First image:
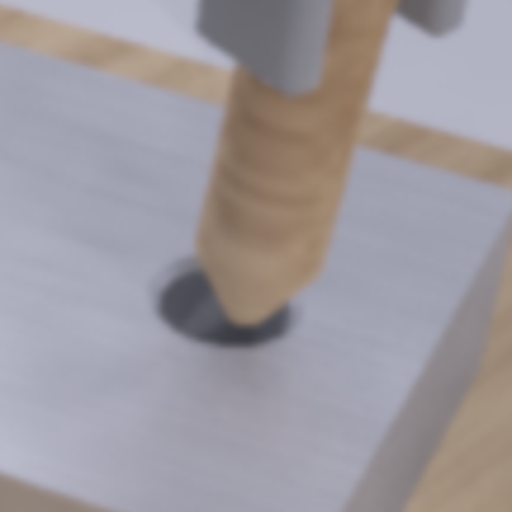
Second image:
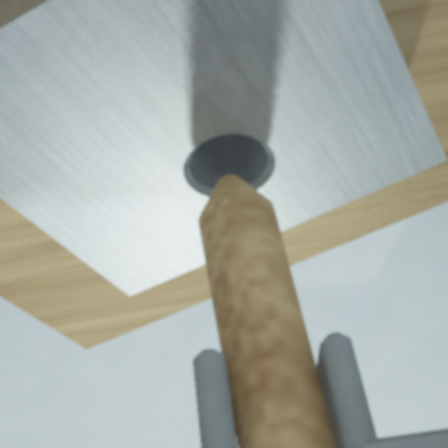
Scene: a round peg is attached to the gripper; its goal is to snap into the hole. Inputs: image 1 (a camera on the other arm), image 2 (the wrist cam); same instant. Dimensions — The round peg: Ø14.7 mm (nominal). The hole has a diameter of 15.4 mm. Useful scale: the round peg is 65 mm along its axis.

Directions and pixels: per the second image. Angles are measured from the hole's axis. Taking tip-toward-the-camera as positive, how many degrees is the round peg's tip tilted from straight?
4 degrees

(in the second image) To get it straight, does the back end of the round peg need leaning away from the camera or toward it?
Toward the camera

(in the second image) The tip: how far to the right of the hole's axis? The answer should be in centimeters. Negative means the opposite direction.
-0.1

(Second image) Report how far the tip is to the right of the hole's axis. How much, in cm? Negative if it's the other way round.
-0.1

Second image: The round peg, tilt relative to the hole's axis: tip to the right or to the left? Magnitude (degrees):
left, 2°

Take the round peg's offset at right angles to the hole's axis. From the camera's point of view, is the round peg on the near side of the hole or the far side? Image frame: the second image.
The far side.

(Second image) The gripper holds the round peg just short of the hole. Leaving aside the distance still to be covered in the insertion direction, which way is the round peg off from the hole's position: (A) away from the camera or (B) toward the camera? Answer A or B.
A

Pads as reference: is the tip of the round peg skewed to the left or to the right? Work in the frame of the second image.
left
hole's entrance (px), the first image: [226, 299]
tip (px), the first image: [244, 313]
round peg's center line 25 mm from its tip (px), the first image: [289, 132]
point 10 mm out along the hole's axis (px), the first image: [236, 228]
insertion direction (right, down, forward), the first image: [-0.04, 0.73, 0.68]
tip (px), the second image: [228, 181]
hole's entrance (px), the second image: [229, 168]
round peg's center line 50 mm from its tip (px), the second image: [283, 429]
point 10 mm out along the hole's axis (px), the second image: [236, 207]
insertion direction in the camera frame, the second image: [-0.14, -0.76, 0.64]
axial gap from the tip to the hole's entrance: 0.0 cm
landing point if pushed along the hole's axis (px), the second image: [228, 180]
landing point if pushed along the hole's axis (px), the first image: [244, 315]

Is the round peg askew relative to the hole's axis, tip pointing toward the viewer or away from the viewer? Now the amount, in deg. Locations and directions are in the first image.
0°

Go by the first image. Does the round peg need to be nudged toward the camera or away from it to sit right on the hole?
Away from it

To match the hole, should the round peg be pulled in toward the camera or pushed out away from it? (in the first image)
Pushed out
